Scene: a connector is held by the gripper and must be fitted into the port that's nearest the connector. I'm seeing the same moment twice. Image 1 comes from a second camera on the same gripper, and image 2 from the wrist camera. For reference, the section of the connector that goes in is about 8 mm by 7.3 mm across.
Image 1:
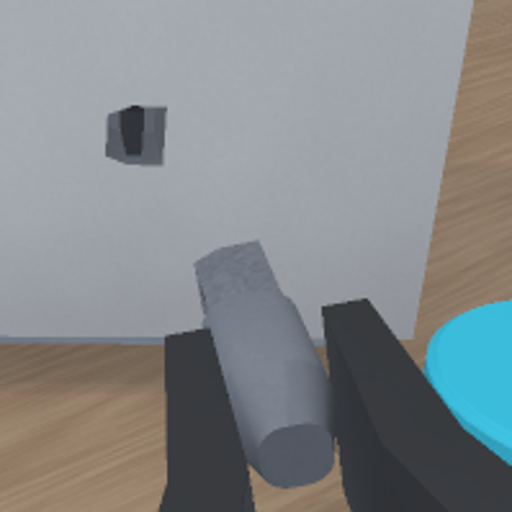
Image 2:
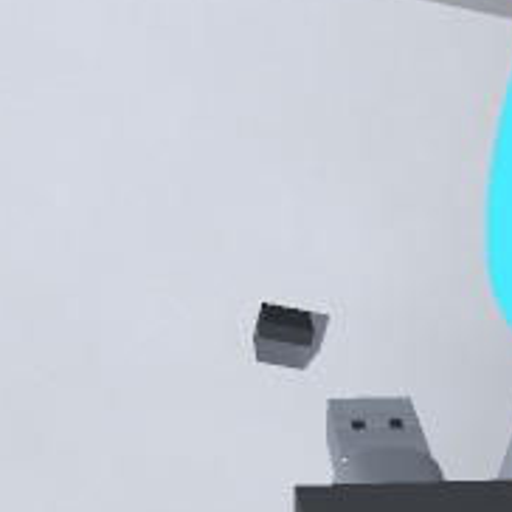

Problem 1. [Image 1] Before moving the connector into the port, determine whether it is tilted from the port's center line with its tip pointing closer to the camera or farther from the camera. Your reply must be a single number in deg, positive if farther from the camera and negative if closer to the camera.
+0.7
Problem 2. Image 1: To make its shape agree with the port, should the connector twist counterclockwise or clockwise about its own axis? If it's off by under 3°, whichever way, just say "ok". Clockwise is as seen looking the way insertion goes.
clockwise
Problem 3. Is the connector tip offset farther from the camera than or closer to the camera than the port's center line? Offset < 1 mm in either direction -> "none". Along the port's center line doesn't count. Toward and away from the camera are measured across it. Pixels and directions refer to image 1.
farther
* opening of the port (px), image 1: (135, 135)
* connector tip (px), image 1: (230, 277)
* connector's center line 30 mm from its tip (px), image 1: (289, 436)
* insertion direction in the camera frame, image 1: [-0.04, -0.44, 0.90]
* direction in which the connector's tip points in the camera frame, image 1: [-0.05, -0.42, 0.90]
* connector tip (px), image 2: (366, 430)
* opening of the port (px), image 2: (288, 337)
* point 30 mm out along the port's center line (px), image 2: (319, 462)
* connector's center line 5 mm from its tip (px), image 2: (374, 455)
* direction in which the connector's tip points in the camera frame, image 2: [-0.02, -0.42, 0.91]
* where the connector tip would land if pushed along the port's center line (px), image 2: (319, 286)
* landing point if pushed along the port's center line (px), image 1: (189, 150)
